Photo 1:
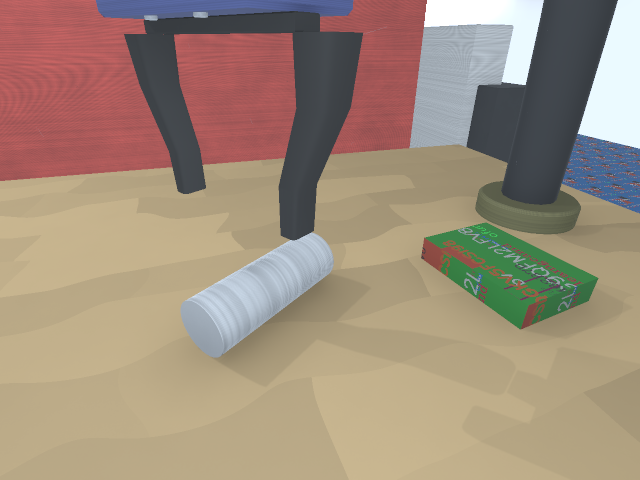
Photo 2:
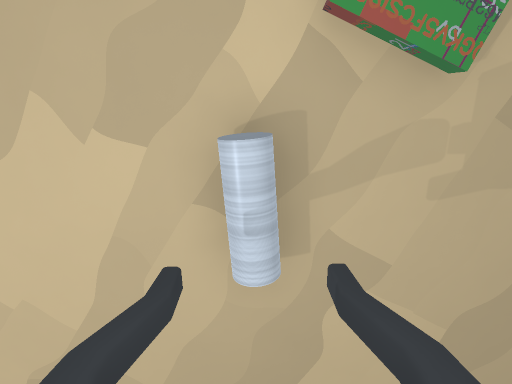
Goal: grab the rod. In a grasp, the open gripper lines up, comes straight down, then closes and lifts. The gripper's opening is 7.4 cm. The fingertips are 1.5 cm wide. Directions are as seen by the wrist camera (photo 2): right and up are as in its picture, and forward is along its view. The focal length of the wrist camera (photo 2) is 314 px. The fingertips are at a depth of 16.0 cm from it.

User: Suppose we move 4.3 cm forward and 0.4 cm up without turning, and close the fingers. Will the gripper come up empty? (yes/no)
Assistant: yes

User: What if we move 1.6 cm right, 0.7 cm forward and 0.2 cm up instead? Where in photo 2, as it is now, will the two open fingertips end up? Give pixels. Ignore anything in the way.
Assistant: (215, 270) and (353, 268)

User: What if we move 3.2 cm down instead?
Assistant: (182, 341) and (327, 338)
